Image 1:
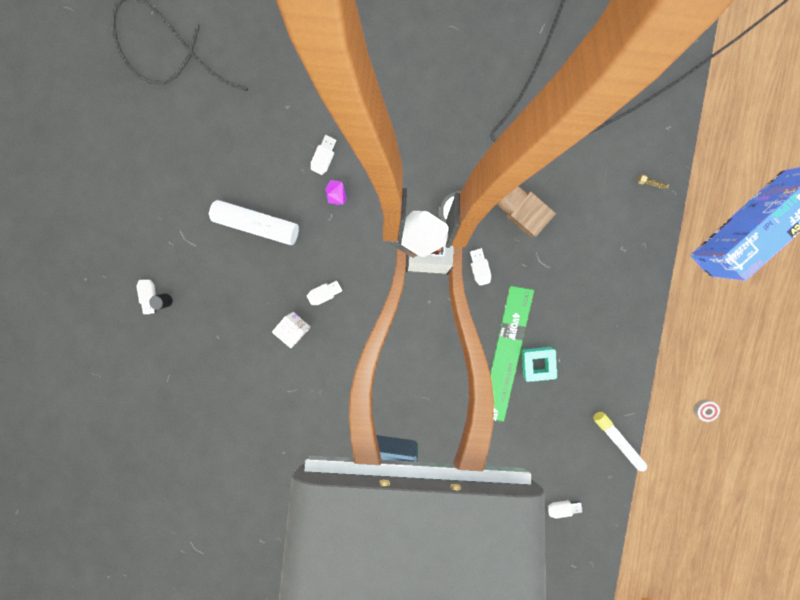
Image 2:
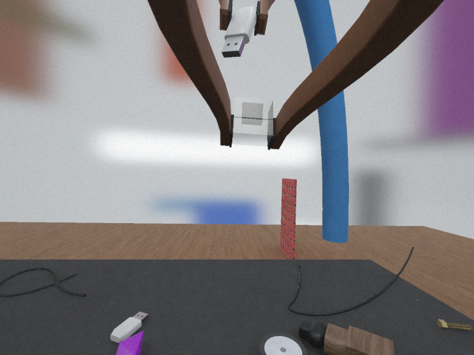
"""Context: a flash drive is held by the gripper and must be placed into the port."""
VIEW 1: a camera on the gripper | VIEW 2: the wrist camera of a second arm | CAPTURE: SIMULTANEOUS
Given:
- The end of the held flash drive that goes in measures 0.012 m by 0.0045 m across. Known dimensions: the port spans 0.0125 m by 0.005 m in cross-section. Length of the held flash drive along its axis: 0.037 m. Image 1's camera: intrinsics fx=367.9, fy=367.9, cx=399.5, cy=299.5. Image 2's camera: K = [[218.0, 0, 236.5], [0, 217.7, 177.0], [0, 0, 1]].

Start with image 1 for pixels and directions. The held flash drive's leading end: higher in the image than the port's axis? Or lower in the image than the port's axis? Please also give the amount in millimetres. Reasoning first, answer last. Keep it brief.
Tip at [404, 247], port at [432, 249]
Gap along the axis ≈ 29.7 mm
Pushed straight in, it lands at [402, 261]
Its miss has a component of 12.1 px down in the image
Scale that way ≈ 1.86 px/mm
Offset = 12.1 / 1.86 = 6.5 mm
=> 6.5 mm lower

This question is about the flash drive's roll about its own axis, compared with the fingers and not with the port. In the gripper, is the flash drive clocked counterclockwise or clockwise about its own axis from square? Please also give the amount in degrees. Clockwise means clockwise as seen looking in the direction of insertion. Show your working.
Across its tip, its midline runs from [392, 240] to [415, 254]
Square in the fingers, that would run from [391, 245] to [417, 249]
So it's rolled about 24° clockwise
=> 24° clockwise

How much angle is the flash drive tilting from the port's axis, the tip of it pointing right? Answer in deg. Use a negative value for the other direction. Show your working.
Tip at [404, 247]
30 mm back along its center line: [426, 229]
If it were straight, that would be at [407, 226]
The difference has a component of 19.8 px right
At about 2.73 px/mm, that's 19.8 / 2.73 = 7.3 mm
Its back end leans asin(7.3 / 30) = 14° that way, so its tip points left
=> -14

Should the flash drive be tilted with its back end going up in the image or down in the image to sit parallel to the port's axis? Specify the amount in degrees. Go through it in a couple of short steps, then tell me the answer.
Tip at [404, 247]
30 mm back along its center line: [426, 229]
If it were straight, that would be at [407, 226]
The difference has a component of 2.2 px down in the image
At about 2.66 px/mm, that's 2.2 / 2.66 = 0.8 mm
Its back end leans asin(0.8 / 30) = 2° that way, so its tip points up in the image
=> 2° up

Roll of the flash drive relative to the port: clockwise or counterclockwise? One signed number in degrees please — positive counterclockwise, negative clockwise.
-25

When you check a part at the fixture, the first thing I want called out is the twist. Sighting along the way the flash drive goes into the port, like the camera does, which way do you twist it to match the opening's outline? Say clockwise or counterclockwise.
counterclockwise

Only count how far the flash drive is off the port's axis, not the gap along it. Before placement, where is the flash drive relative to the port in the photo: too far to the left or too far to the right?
It's too far to the left.

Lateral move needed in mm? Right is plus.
15.8 mm

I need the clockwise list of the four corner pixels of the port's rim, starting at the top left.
[420, 244], [444, 246], [443, 255], [420, 253]

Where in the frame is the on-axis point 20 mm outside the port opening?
[436, 239]

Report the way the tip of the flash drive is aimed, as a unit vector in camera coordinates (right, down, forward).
[-0.27, 0.08, 0.96]

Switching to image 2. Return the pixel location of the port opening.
[252, 105]

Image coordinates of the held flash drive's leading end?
[230, 54]

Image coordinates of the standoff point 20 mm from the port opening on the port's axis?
[253, 78]

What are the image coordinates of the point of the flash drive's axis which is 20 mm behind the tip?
[239, 30]

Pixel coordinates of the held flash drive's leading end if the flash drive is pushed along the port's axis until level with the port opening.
[228, 96]
